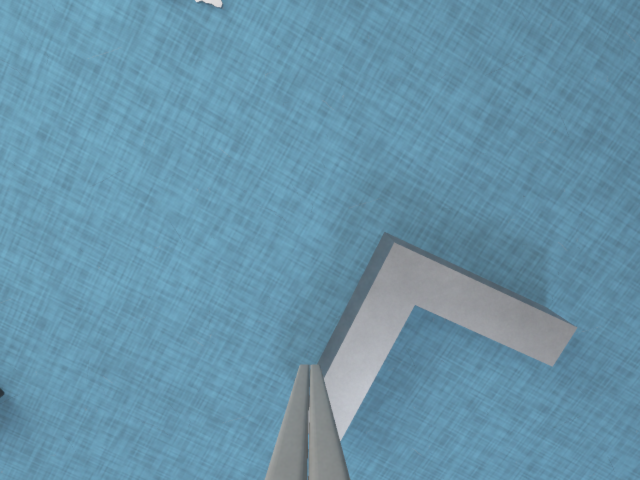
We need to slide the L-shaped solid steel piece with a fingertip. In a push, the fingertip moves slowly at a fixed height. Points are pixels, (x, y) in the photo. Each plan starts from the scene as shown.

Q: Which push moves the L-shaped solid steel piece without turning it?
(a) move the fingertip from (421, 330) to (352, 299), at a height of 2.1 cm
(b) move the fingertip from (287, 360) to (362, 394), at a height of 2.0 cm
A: (a)

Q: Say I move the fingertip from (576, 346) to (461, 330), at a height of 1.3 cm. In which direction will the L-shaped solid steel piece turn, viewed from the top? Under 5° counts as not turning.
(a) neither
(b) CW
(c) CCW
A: a

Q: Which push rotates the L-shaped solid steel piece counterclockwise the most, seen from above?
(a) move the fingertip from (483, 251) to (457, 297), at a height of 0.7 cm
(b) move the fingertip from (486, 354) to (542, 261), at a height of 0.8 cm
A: (b)
